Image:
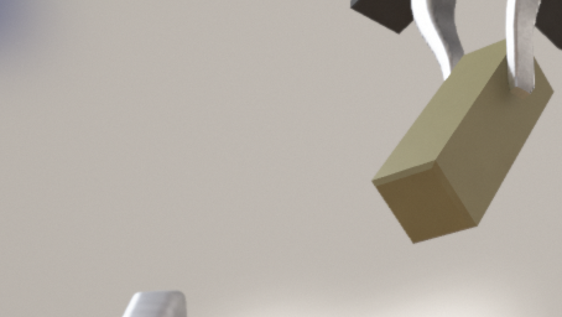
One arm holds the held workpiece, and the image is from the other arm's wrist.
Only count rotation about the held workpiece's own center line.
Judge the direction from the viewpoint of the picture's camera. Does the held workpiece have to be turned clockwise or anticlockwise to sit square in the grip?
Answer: anticlockwise
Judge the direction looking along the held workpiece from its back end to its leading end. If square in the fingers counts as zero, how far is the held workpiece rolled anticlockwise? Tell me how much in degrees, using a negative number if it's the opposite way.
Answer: 16
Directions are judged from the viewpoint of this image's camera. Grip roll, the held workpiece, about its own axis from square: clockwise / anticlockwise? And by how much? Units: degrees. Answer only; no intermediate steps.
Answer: 16 degrees clockwise
